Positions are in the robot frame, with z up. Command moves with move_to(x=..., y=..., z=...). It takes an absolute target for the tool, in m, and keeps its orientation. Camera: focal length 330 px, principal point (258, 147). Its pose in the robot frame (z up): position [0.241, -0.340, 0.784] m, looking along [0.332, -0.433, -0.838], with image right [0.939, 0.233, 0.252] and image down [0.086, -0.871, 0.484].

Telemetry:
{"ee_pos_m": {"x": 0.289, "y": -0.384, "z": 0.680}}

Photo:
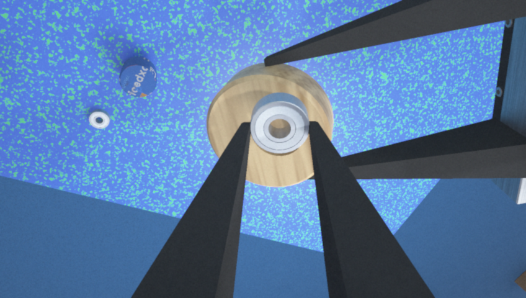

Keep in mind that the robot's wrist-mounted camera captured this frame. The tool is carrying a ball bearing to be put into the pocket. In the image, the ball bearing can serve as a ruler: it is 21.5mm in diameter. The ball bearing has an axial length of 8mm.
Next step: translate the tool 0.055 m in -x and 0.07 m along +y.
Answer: move_to(x=0.234, y=-0.314, z=0.680)
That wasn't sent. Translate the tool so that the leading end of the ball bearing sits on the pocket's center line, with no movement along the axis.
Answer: move_to(x=0.290, y=-0.396, z=0.678)
